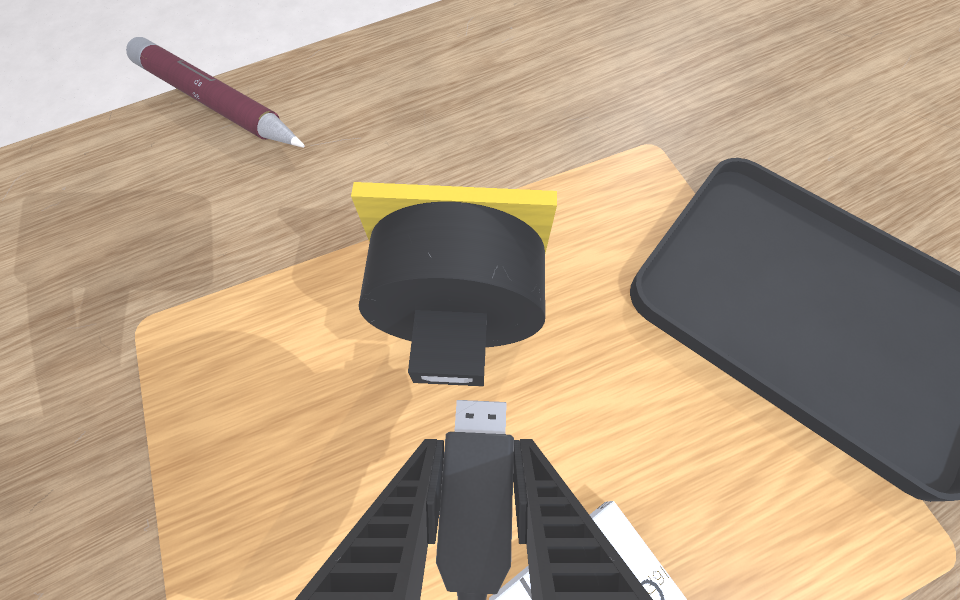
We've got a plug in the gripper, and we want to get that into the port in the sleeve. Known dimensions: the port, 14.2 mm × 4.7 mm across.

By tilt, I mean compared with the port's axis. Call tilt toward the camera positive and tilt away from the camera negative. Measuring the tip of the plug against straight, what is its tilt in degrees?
+2°
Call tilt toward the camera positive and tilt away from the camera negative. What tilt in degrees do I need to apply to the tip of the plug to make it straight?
-2°
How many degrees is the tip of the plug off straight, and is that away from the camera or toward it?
2°, toward the camera
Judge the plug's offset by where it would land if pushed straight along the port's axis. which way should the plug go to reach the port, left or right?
left
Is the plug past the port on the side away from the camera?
No
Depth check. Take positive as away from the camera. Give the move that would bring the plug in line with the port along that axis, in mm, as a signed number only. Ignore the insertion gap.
+2.9
